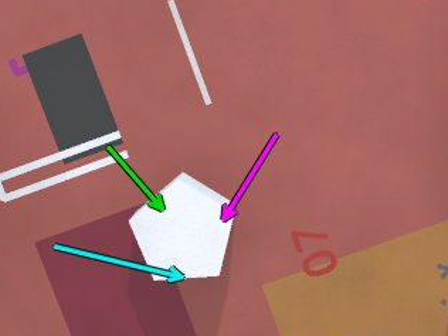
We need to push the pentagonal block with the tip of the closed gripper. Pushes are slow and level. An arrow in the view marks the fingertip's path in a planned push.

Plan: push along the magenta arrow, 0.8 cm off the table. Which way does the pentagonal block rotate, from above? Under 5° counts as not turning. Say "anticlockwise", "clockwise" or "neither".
clockwise
